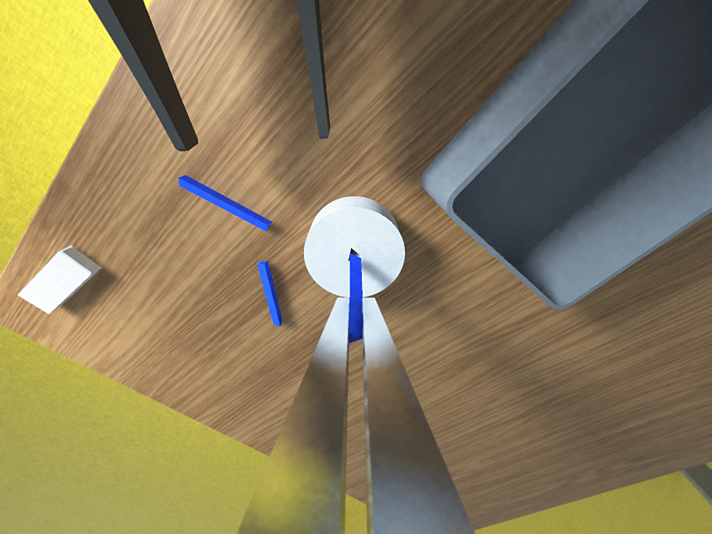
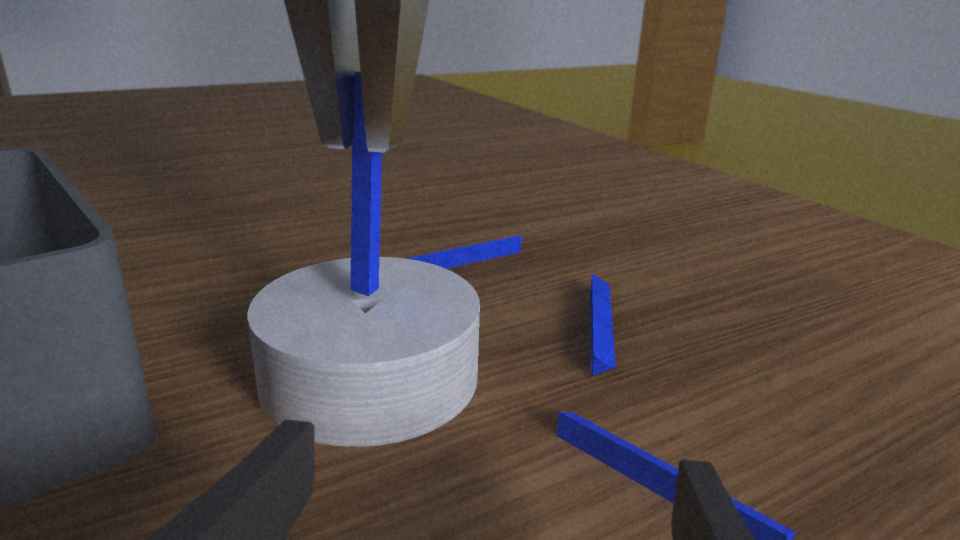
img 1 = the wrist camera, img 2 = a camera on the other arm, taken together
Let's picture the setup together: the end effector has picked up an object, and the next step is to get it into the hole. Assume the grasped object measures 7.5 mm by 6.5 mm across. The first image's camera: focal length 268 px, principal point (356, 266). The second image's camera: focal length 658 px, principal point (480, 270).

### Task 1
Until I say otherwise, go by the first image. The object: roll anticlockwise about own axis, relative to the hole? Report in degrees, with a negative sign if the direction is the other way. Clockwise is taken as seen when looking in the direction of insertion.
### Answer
12
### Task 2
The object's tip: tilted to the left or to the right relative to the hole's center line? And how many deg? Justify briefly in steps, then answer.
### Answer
Tip at (353, 257)
50 mm back along its center line: (354, 327)
If it were straight, that would be at (353, 312)
The difference has a component of 1.3 px to the right
At about 2.3 px/mm, that's 1.3 / 2.3 = 0.6 mm
Its tail end leans asin(0.6 / 50) = 1° that way, so its tip points to the left
So: left, 1 deg
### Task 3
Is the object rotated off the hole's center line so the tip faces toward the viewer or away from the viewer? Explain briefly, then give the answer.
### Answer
Tip at (353, 257)
50 mm back along its center line: (354, 327)
If it were straight, that would be at (353, 312)
The difference has a component of 16.9 px away from the viewer
At about 1.77 px/mm, that's 16.9 / 1.77 = 9.5 mm
Its tail end leans asin(9.5 / 50) = 11° that way, so its tip points toward the viewer
So: toward
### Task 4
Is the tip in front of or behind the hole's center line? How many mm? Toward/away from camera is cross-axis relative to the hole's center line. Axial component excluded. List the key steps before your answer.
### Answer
The first image: tip at (353, 257), hole at (353, 255)
The second image: tip at (366, 292), hole at (366, 303)
Let g be the gap along the axis, d the offset away from the first image's camera, and s the offset to the right in the first image
s ≈ -0.1 mm
In the first image it looks 1.4 mm out along the axis: 0.46 g + 0.89 d = 1.4
In the second image it looks 3.0 mm out along the axis: 0.89 g + 0.43 d + 0.17 s = 3.0
Solving: g = 3.5 mm, d = -0.2 mm
So: in front, 0.2 mm
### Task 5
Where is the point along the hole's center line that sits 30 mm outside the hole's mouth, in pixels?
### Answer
(353, 282)
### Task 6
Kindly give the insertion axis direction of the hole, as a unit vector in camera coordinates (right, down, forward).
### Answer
[0.00, -0.49, 0.87]
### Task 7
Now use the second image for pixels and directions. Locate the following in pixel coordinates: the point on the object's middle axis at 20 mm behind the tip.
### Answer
(367, 217)
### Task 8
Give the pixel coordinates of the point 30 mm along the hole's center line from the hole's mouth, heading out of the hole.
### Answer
(361, 195)
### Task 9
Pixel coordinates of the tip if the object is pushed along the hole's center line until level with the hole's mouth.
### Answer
(366, 304)
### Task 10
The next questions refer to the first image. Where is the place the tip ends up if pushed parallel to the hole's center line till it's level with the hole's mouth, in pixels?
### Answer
(353, 255)
